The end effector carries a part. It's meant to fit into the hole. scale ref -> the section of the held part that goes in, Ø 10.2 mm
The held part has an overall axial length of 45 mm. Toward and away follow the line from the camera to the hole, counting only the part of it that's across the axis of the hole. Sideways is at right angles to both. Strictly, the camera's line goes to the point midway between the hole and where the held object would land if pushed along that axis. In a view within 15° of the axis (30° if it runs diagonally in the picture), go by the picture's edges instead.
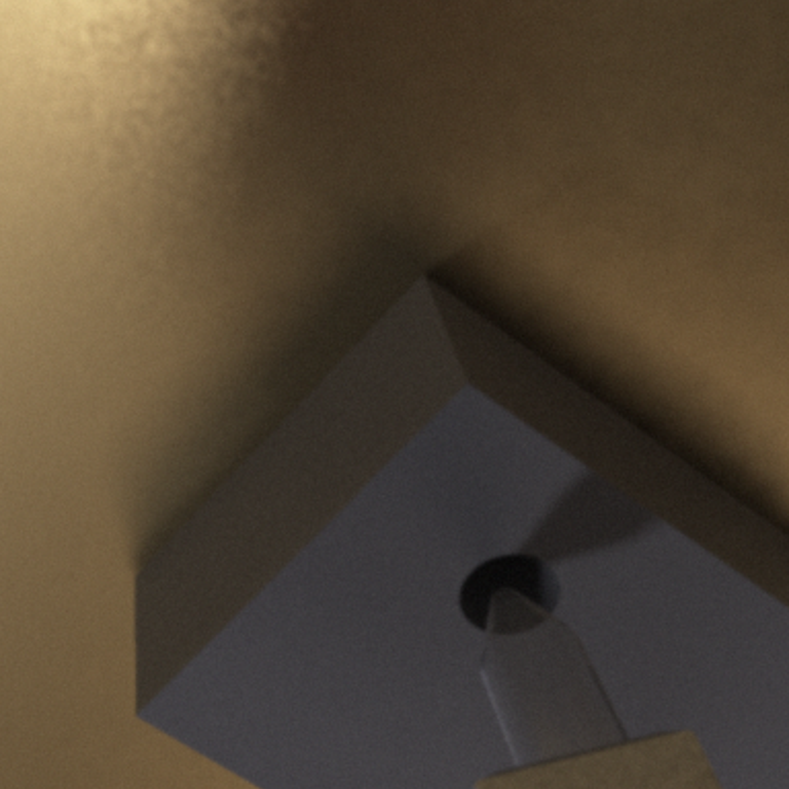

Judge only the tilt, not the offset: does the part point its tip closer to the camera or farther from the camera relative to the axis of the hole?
farther

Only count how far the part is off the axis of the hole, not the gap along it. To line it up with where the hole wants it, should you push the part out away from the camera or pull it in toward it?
Push out

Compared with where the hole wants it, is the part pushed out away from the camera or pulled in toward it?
Pulled in
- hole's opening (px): (509, 594)
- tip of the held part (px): (503, 597)
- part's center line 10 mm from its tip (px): (535, 667)
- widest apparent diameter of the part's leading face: 25 px
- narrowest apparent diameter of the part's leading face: 20 px
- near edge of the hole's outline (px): (496, 556)
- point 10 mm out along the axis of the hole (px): (536, 667)
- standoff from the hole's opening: 2.8 mm
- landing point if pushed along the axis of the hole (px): (496, 577)
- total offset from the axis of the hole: 2.8 mm
